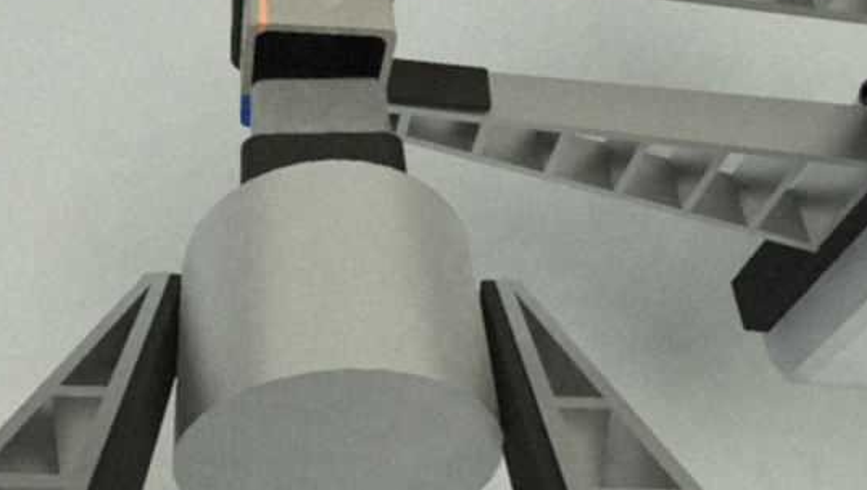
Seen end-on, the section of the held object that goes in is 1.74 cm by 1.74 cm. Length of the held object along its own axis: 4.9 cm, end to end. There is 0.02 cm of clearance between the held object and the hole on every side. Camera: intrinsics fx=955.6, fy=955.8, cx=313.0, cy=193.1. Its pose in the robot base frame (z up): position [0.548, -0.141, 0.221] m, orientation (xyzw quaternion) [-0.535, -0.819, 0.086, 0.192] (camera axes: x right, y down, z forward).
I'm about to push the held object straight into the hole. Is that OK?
Not yet. Turn the held object 5 degrees clockwise, as seen from its rear end. Then push it straight in.
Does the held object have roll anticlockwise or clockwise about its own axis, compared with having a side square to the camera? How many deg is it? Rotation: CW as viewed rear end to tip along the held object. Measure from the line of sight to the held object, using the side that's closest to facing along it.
4 degrees clockwise
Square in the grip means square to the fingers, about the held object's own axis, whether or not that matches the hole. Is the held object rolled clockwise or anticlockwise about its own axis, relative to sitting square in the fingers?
Clockwise
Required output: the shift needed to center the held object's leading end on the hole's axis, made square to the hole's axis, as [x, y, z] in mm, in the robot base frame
[-0.1, 0.2, 0.0]
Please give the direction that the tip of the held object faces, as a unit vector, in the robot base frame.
[-0.90, -0.32, -0.31]
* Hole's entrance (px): (315,81)
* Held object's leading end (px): (316,122)
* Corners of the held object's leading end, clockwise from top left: (253,79), (382,77), (373,161), (256,163)
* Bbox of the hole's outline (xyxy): [248, 29, 388, 126]
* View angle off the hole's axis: 45 degrees
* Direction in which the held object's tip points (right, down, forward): [-0.04, -0.78, 0.62]
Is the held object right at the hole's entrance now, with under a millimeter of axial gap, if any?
No
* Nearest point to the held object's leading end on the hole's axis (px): (317,122)
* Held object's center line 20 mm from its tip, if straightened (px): (323,244)
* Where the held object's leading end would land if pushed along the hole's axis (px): (313,81)
